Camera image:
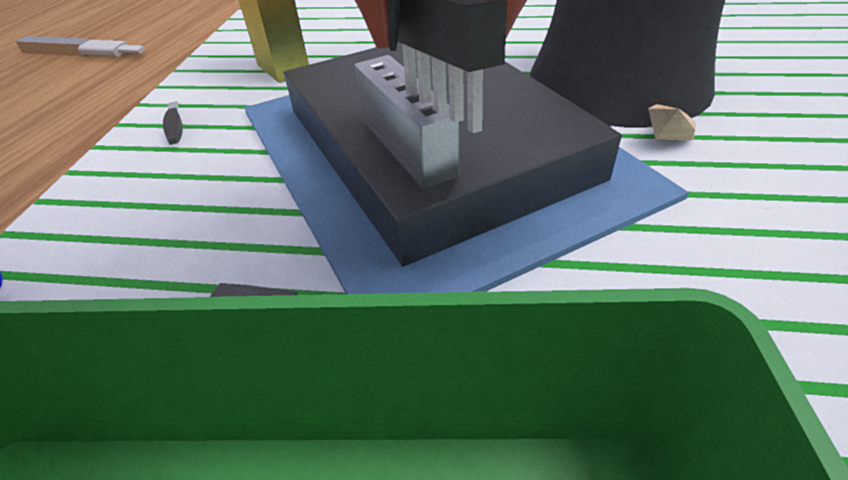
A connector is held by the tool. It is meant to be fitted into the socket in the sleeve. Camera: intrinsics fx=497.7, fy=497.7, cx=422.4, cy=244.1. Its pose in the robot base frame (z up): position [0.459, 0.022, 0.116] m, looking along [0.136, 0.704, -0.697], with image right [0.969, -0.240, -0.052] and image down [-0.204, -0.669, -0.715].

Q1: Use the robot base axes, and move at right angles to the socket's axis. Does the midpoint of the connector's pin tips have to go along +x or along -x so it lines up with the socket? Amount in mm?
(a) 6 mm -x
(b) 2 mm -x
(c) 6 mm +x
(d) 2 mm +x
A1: a
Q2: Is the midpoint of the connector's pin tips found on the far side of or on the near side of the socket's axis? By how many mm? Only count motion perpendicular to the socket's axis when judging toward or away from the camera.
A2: Near side, 19 mm
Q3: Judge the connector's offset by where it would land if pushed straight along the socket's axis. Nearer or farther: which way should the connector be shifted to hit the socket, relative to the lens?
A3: Farther
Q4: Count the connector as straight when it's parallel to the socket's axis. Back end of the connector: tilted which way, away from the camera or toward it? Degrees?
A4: Away from the camera, 9°
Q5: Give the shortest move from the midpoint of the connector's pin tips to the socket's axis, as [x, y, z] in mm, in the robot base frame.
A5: [-5.6, 20.9, 0.0]
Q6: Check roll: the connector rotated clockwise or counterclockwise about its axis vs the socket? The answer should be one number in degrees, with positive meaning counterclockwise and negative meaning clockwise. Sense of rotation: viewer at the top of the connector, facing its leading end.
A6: 0
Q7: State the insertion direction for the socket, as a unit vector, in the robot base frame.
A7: [0.00, 0.00, -1.00]
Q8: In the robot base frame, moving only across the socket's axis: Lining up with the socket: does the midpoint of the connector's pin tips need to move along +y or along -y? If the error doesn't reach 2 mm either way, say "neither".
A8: +y
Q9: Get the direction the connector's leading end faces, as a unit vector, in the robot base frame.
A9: [-0.03, -0.16, -0.99]
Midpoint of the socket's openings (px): (402, 87)
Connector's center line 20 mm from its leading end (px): (437, 25)
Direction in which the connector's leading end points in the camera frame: [0.06, 0.82, 0.57]
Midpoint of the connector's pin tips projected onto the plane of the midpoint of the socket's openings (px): (440, 119)
